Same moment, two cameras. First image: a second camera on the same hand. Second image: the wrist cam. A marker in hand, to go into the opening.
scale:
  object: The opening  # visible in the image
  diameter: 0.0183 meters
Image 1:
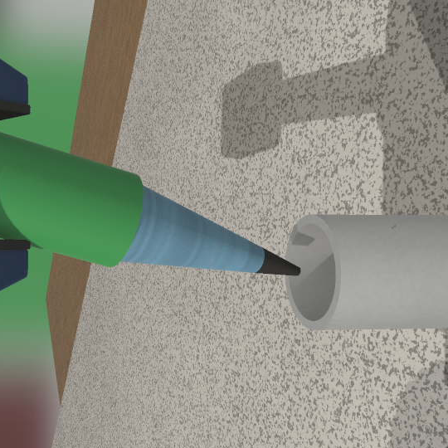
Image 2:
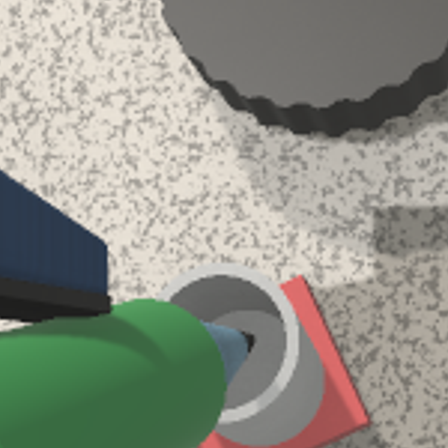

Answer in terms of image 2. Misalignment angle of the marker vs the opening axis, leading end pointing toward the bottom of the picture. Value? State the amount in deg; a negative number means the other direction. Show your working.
Leading end at (249, 340)
50 mm back along its center line: (104, 399)
If it were straight, that would be at (178, 259)
The difference has a component of 133.8 px toward the bottom of the picture
At about 10.36 px/mm, that's 133.8 / 10.36 = 12.9 mm
Its tail end leans asin(12.9 / 50) = 15° that way, so its leading end points toward the top of the picture
Final answer: -15
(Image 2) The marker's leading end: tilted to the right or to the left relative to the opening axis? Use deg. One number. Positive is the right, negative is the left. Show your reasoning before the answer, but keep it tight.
Leading end at (249, 340)
50 mm back along its center line: (104, 399)
If it were straight, that would be at (178, 259)
The difference has a component of 80.1 px to the left
At about 10.12 px/mm, that's 80.1 / 10.12 = 7.9 mm
Its tail end leans asin(7.9 / 50) = 9° that way, so its leading end points to the right
Final answer: 9
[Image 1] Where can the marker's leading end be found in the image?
(297, 271)
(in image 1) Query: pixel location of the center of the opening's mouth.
(310, 272)
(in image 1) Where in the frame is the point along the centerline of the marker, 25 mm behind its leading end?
(184, 238)
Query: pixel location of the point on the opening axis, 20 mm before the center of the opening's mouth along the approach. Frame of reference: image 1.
(207, 272)
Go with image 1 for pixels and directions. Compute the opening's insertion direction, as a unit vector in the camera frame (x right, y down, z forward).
[1.00, 0.00, 0.09]
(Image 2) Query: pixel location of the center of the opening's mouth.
(218, 342)
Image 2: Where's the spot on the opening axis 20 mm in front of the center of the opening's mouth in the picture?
(192, 317)
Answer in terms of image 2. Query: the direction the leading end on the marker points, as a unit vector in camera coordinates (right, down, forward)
[0.36, -0.26, 0.90]
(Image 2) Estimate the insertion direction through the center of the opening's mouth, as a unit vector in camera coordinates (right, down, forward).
[0.21, 0.00, 0.98]
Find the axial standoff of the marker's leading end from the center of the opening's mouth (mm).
0.4 mm
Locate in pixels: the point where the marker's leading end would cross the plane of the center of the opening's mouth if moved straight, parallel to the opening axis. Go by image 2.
(249, 340)
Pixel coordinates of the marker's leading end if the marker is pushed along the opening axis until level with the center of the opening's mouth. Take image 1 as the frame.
(299, 271)
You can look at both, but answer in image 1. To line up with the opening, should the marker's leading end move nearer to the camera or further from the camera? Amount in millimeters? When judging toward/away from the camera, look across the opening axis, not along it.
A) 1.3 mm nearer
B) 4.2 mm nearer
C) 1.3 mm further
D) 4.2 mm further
B
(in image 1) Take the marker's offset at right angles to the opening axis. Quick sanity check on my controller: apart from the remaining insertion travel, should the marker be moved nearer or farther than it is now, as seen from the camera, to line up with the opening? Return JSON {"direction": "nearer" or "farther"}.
{"direction": "nearer"}
